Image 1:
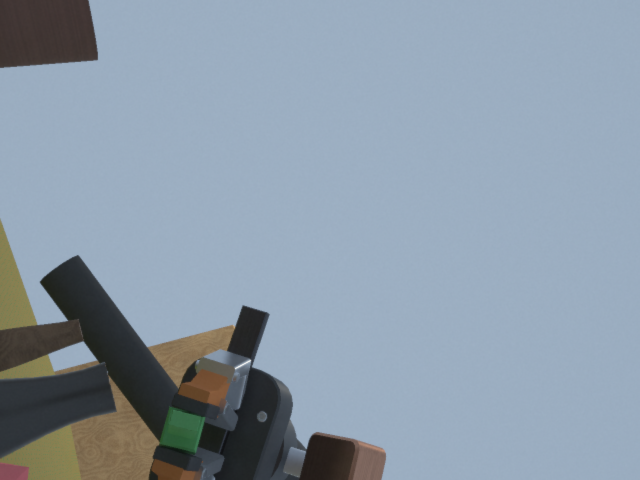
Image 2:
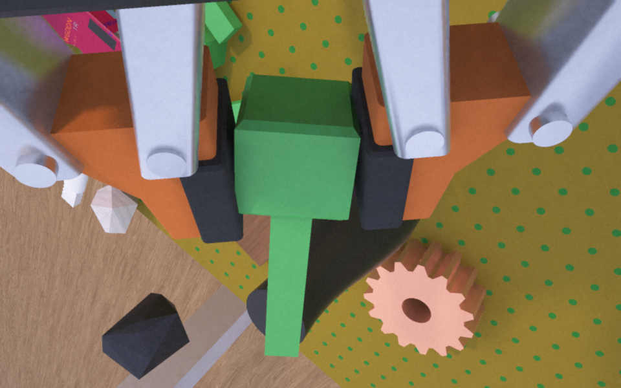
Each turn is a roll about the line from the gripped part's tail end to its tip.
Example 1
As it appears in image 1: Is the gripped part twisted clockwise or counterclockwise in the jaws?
Counterclockwise

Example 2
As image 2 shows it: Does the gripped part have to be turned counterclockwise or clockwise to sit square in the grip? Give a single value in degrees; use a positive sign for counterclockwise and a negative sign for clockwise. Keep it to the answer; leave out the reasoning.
4
